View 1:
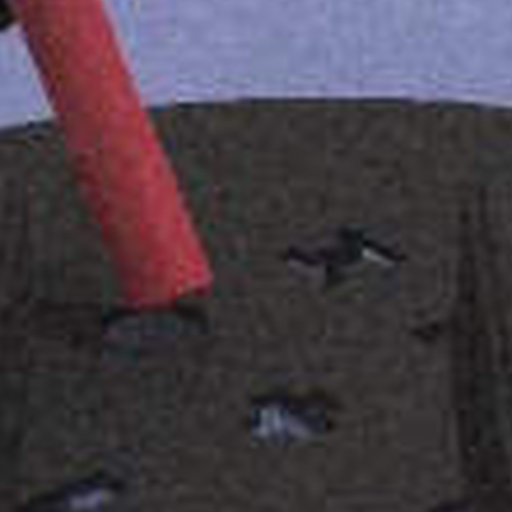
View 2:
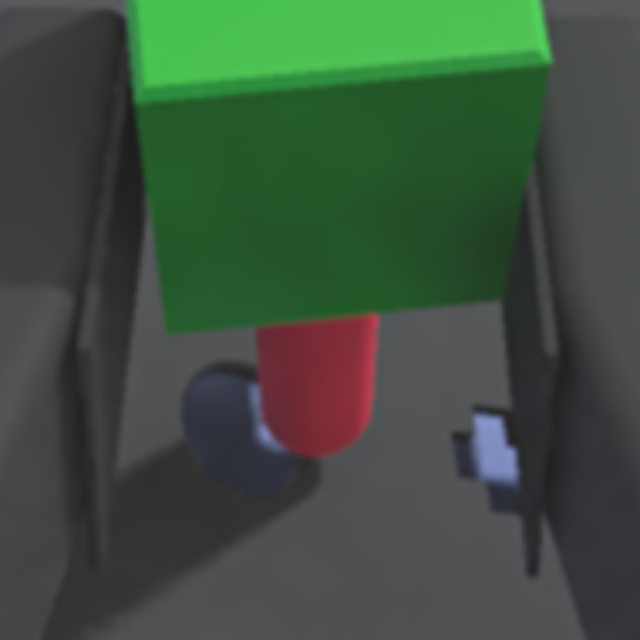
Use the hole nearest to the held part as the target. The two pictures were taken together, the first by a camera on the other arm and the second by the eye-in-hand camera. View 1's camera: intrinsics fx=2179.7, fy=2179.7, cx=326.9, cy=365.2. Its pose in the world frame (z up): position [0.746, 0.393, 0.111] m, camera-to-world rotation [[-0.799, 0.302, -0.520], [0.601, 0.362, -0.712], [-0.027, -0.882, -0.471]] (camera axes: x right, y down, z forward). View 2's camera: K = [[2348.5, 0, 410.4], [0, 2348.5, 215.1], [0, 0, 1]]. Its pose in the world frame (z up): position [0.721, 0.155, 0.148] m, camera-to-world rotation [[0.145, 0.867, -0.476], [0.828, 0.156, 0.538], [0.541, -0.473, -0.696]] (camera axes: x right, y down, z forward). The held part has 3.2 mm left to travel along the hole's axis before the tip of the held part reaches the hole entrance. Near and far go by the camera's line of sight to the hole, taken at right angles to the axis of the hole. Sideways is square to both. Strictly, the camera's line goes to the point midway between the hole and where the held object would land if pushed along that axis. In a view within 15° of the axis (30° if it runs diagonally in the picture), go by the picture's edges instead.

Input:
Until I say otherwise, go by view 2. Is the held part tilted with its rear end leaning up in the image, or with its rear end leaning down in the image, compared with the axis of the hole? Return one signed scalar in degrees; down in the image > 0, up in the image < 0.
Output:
-17
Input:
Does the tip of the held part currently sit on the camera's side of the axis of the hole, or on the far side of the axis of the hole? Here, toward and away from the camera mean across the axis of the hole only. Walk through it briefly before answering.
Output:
View 2: leading end at (315, 407), hole at (247, 428)
View 1: leading end at (176, 303), hole at (150, 321)
Let g be the gap along the axis, d the offset away from view 2's camera, and s the offset downward in view 2
s ≈ 1.9 mm
In view 2 it looks 4.6 mm out along the axis: 0.64 g + 0.77 d - 0.01 s = 4.6
In view 1 it looks 1.5 mm out along the axis: 0.89 g - 0.15 d - 0.42 s = 1.5
Solving: g = 3.2 mm, d = 3.4 mm
Answer: Far side
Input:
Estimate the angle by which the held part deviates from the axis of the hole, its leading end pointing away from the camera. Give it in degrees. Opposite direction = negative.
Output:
27
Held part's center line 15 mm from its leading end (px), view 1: (114, 149)
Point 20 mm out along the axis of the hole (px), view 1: (135, 120)
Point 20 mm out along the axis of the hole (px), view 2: (399, 301)
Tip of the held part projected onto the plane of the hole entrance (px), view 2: (292, 425)
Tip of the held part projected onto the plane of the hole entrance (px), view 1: (178, 334)
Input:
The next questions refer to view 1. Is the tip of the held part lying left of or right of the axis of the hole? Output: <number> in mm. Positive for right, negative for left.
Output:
2.5
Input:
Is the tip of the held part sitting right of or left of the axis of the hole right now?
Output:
Right
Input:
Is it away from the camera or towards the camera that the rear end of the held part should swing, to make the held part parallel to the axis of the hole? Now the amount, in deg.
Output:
26° towards
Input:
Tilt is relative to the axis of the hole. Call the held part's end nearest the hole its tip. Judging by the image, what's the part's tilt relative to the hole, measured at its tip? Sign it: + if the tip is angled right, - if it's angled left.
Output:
18°
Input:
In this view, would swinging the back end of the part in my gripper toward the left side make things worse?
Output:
Yes
